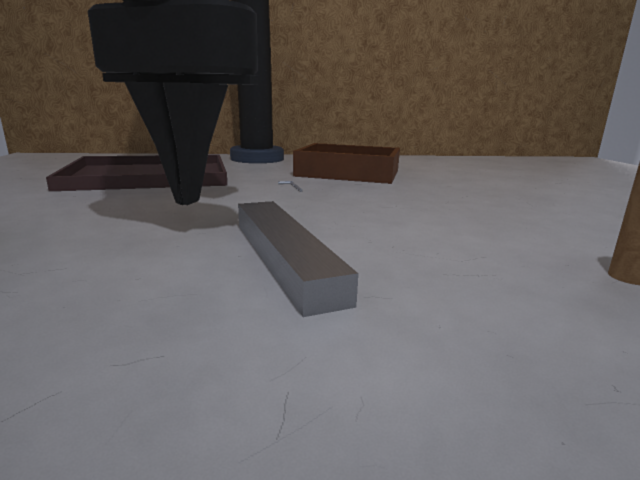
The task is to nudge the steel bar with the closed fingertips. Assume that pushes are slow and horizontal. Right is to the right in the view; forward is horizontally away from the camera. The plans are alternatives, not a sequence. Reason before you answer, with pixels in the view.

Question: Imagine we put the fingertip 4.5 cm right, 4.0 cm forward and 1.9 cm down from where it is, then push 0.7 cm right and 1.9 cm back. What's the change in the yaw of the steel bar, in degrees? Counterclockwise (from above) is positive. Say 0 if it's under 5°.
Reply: Center of mass: (284, 244)
Path: (254, 213) to (259, 219)
The line of the push goes through the center of mass.
That leaves almost no lever to turn it.
Answer: 0

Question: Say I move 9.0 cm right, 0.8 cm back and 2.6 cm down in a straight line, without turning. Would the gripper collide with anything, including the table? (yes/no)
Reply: Path of the gripper's tip: (187, 202) to (303, 240)
Height above the table: 2.4 cm to -0.1 cm
After 3.6 cm, a finger hits the steel bar at (243, 209).
Answer: yes
